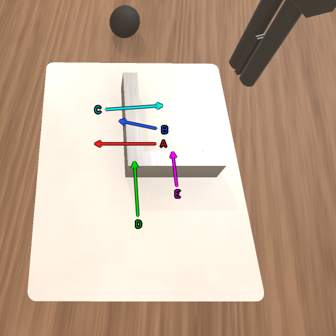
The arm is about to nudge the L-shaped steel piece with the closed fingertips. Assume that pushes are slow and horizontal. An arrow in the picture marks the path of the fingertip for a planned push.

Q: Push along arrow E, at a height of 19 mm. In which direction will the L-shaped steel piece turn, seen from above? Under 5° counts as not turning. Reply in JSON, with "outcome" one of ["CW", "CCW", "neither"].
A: {"outcome": "CCW"}
